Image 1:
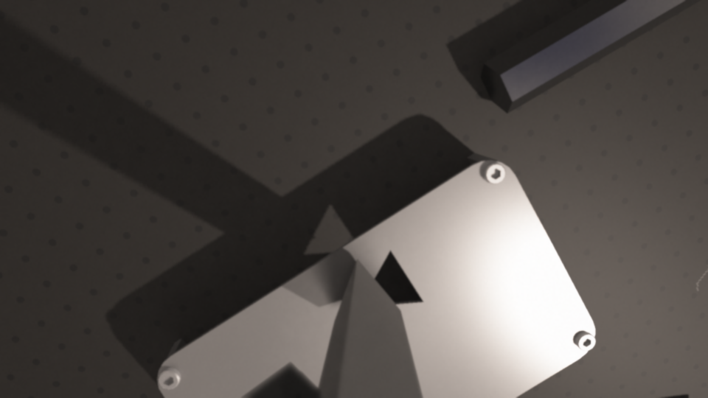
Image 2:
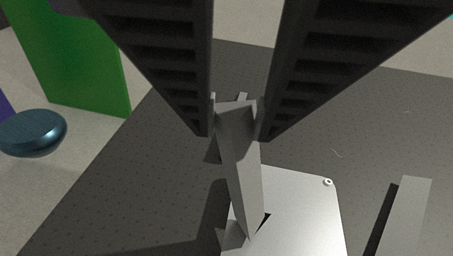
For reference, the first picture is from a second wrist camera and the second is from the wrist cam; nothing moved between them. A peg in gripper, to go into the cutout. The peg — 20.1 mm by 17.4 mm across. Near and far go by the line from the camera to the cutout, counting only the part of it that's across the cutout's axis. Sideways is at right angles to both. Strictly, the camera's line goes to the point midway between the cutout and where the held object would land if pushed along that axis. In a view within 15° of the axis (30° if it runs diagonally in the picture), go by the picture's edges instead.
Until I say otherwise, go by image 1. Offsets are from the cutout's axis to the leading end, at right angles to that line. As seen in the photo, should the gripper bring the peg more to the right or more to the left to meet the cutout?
It should bring it more to the right.
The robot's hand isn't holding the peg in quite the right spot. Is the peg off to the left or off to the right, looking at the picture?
It's off to the left.
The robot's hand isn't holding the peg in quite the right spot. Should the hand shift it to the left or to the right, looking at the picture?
It should shift it to the right.
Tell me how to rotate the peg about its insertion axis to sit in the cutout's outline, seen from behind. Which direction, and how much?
Clockwise, 8 degrees
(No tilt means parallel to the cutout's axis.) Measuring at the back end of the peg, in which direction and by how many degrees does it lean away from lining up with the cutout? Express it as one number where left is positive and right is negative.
+4°
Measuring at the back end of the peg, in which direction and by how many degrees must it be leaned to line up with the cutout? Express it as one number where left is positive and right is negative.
-4°
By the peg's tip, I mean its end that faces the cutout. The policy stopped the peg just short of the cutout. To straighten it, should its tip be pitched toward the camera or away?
Its tip should be pitched toward the camera.
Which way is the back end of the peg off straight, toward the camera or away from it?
Toward the camera, by 13°.
